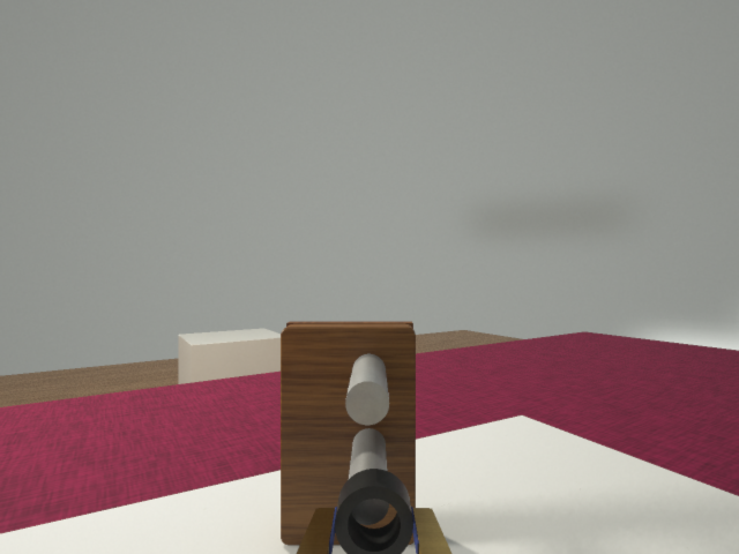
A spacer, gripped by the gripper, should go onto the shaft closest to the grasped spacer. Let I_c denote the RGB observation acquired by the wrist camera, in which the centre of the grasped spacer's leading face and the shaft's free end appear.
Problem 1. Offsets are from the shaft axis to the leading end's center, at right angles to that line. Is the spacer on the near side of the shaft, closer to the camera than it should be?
Yes
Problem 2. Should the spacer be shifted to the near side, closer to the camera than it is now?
No
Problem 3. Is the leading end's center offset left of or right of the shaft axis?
right
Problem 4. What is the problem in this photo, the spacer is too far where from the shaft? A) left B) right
B
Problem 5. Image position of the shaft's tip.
(367, 503)
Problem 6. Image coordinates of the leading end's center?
(374, 504)
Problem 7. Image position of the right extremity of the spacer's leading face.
(410, 504)
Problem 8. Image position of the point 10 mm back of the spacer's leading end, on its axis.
(374, 521)
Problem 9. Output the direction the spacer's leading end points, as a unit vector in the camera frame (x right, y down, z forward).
[0.00, 0.00, 1.00]
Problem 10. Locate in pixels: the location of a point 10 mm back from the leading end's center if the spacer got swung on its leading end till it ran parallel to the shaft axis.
(374, 521)
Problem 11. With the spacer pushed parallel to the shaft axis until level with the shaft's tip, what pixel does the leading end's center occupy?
(374, 500)
